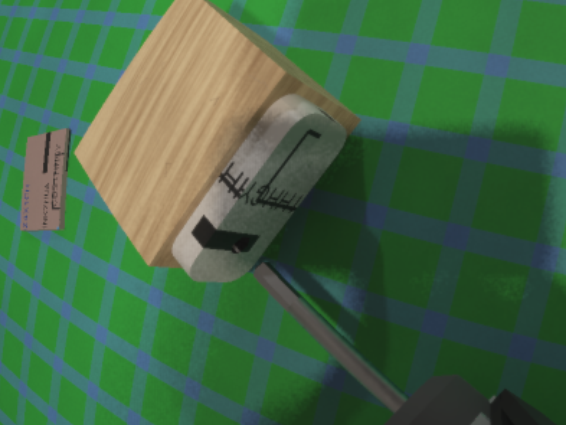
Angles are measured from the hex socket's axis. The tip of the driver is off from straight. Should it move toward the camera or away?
away
